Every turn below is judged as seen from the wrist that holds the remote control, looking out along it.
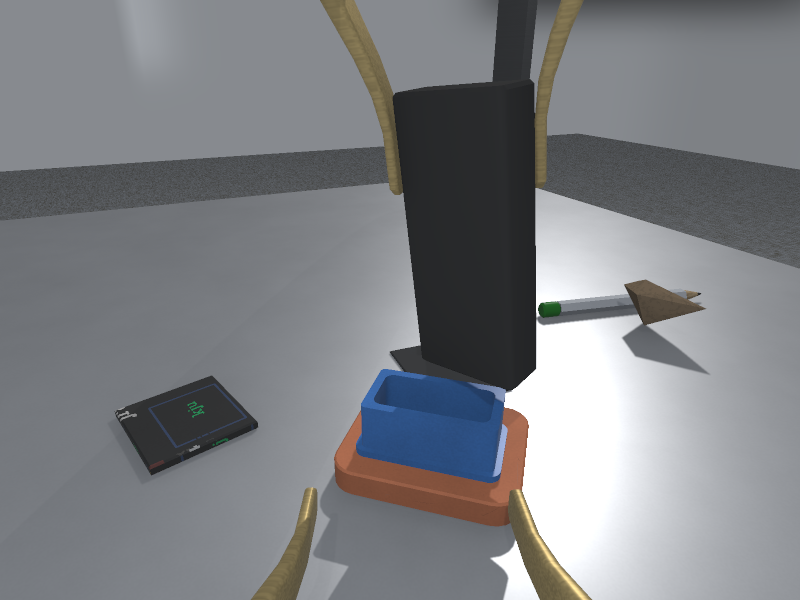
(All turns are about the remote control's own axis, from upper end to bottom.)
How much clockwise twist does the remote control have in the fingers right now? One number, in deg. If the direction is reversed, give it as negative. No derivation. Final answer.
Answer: 27
